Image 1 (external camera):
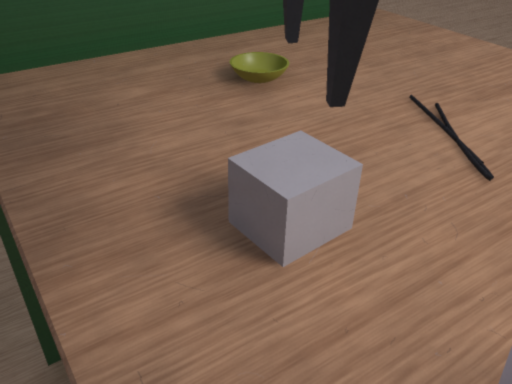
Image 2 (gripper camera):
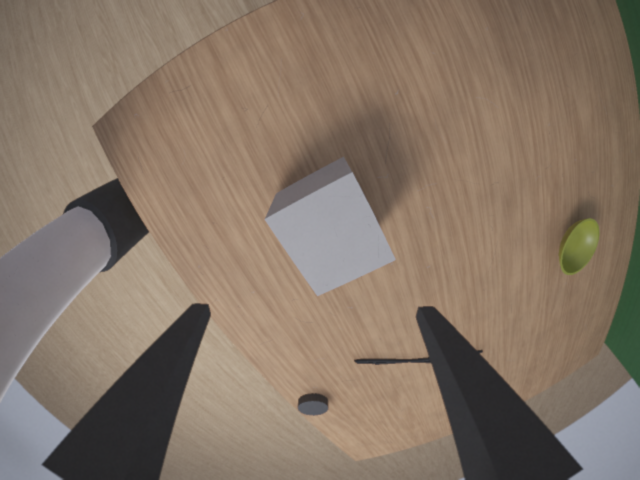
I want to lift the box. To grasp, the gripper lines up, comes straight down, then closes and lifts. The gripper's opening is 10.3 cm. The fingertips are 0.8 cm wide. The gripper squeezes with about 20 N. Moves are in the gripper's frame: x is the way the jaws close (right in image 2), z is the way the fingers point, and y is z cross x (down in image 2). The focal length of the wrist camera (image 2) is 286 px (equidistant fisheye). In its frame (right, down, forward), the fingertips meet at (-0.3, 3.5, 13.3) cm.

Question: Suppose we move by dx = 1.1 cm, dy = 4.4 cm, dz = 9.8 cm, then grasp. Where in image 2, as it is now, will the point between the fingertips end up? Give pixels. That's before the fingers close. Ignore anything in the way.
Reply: (326, 276)

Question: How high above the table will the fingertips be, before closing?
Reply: 3.8 cm

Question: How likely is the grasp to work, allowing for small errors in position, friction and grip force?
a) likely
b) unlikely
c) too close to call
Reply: b
